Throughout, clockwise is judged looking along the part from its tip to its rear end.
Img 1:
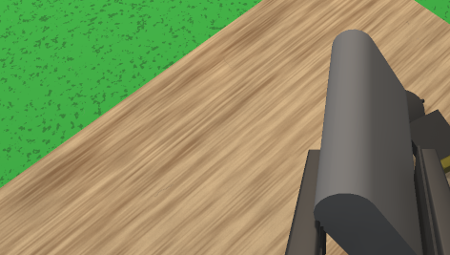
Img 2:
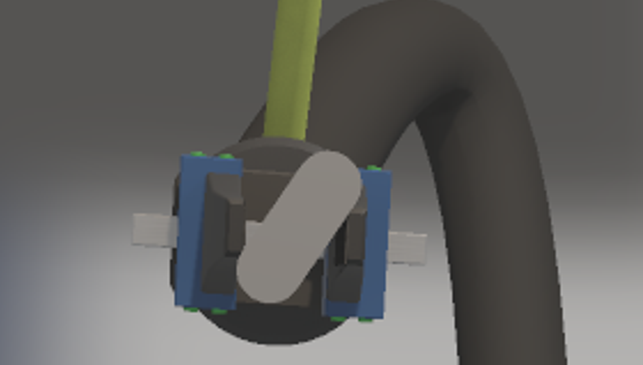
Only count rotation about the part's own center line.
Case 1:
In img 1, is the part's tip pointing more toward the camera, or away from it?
Away
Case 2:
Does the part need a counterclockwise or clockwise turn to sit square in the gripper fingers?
Counterclockwise
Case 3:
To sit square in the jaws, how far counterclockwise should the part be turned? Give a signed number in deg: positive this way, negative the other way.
31
